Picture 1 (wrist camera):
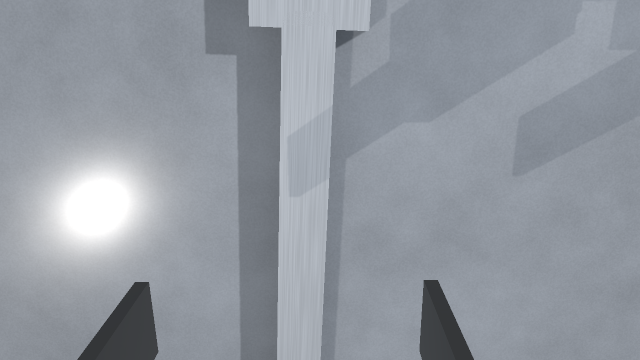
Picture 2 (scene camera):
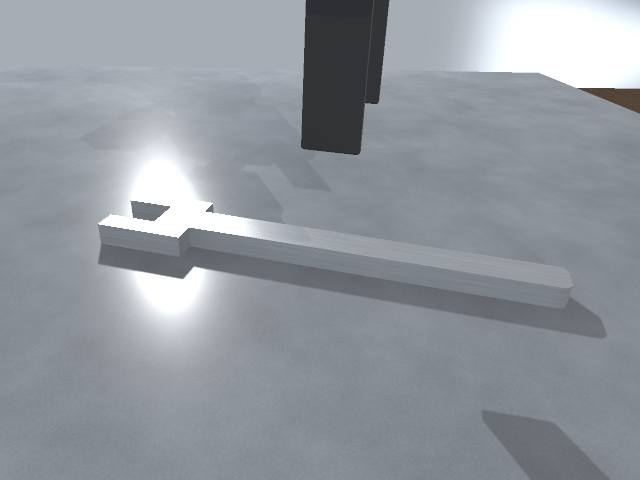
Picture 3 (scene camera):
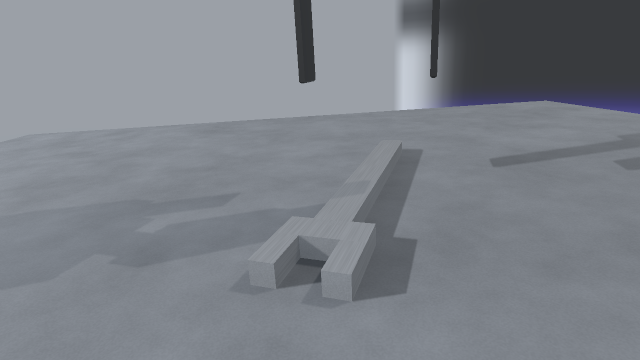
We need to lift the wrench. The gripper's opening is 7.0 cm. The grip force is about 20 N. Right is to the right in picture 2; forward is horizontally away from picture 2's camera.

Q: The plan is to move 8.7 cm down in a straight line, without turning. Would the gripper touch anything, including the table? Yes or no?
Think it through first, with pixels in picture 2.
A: Path of the gripper's tip: [345, 123] to [332, 294]
Height above the table: 6.8 cm to -1.9 cm
After 7.0 cm, a finger hits the table at [328, 226].
Answer: Yes
